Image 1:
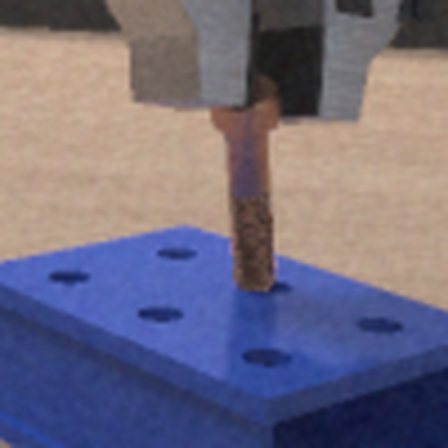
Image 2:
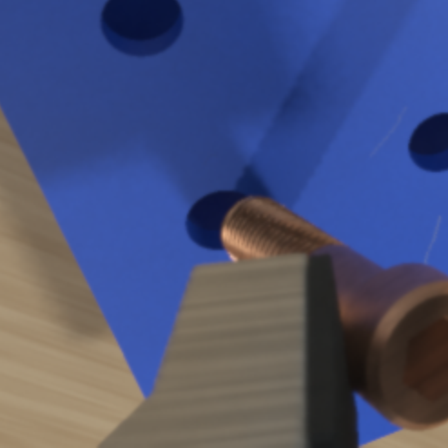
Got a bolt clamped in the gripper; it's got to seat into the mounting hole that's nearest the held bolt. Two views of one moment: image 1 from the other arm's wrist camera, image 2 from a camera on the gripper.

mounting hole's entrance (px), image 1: [271, 287]
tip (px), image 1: [254, 279]
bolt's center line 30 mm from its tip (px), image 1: [247, 145]
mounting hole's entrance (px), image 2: [222, 220]
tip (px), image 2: [253, 228]
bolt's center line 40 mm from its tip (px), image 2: [426, 350]
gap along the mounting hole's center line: 1.6 mm
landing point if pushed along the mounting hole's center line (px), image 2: [251, 220]
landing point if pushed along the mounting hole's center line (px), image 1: [254, 288]
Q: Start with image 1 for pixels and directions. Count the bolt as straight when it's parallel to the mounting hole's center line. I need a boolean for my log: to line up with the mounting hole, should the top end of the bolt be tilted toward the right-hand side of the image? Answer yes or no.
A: yes
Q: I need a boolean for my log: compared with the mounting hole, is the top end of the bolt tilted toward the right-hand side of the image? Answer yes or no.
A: no
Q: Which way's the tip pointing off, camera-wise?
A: Away from the camera.
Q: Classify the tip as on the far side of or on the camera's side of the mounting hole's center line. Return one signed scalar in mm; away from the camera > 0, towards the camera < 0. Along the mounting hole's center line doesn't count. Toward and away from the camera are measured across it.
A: -1.1
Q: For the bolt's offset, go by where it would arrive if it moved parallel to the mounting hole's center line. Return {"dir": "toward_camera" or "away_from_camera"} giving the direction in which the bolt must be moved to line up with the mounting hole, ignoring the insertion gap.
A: {"dir": "away_from_camera"}
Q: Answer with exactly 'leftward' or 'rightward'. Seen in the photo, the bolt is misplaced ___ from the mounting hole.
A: leftward
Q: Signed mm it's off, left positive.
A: 3.2 mm
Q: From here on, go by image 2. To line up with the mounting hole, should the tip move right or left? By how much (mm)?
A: left, 3.2 mm
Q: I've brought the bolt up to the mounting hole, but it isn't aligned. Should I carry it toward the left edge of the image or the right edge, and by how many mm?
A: The left edge, 3.2 mm
